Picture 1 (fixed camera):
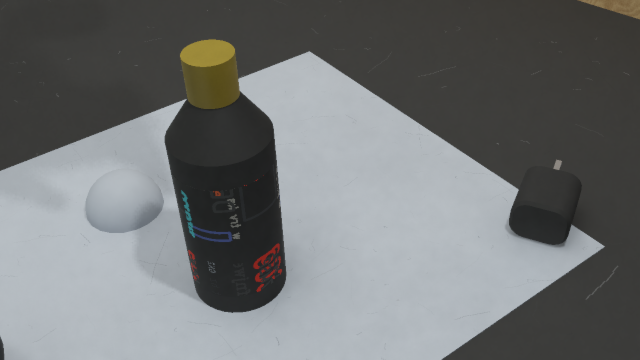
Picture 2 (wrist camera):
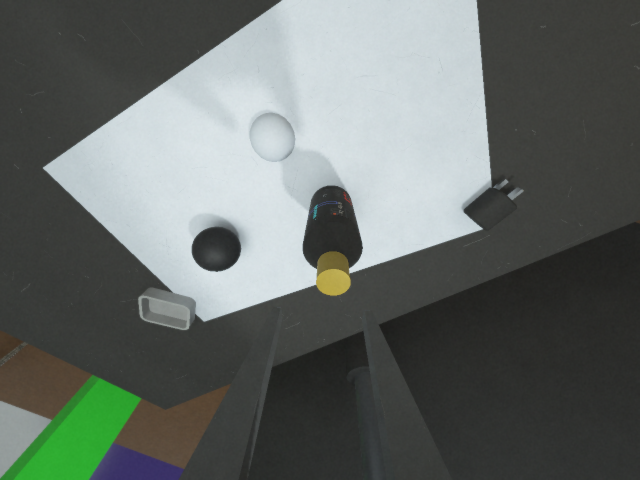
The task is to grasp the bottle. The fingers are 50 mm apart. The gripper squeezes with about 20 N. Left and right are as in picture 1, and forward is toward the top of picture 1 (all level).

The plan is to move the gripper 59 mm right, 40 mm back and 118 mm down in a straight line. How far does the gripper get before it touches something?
About 52 mm
